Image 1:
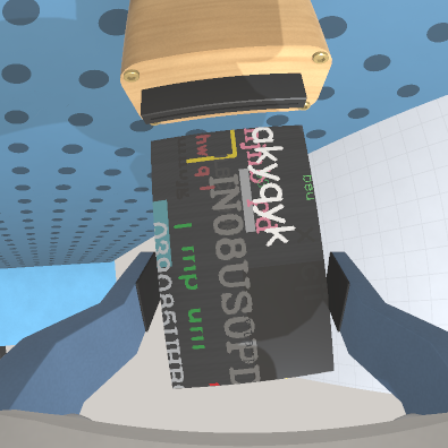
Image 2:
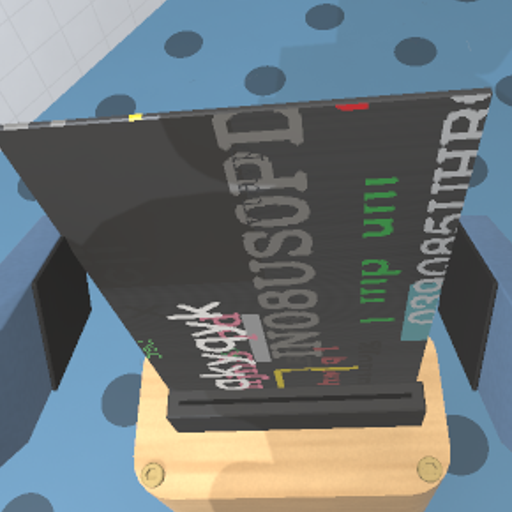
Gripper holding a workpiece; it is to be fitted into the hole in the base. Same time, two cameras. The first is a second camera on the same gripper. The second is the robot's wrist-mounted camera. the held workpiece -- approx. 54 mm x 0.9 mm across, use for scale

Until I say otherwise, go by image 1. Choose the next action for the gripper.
It's lined up and straight, so guide it straight in.
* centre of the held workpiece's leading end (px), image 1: [226, 130]
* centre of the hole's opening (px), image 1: [224, 108]
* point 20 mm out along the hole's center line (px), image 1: [229, 156]
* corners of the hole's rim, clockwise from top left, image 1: [153, 118], [295, 103], [294, 104], [153, 119]
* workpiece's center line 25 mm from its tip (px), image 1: [233, 196]
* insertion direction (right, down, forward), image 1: [-0.11, -0.99, 0.04]
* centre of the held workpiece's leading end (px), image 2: [290, 385]
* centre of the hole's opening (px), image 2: [293, 399]
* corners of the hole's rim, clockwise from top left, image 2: [183, 400], [407, 393], [407, 398], [183, 405]
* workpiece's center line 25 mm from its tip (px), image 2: [281, 339]
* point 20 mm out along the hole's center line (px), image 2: [286, 368]
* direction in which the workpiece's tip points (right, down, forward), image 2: [0.11, 0.51, 0.85]
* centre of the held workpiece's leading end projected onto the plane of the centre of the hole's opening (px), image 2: [294, 399]
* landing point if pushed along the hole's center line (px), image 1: [223, 108]
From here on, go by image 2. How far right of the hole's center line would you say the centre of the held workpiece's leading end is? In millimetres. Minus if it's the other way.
0.1
